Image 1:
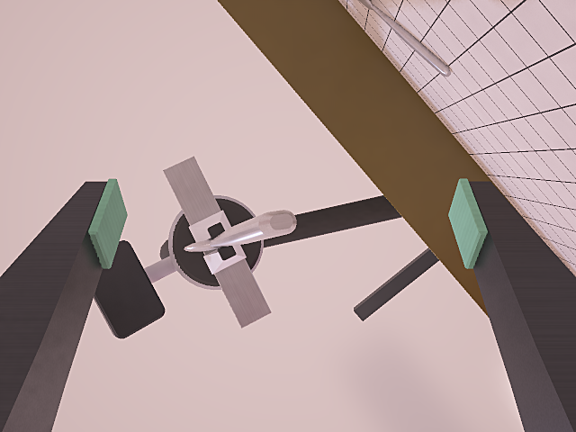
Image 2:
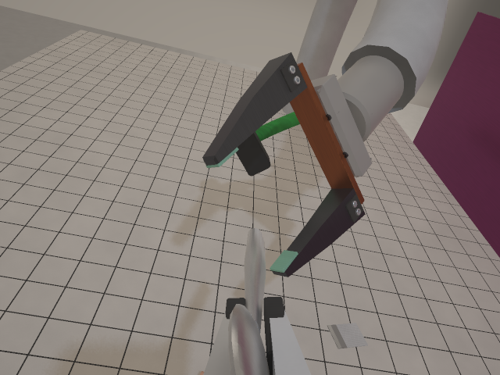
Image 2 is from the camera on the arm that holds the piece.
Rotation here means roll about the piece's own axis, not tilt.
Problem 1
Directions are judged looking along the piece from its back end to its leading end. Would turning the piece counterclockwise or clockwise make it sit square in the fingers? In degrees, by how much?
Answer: Clockwise, 17.4°
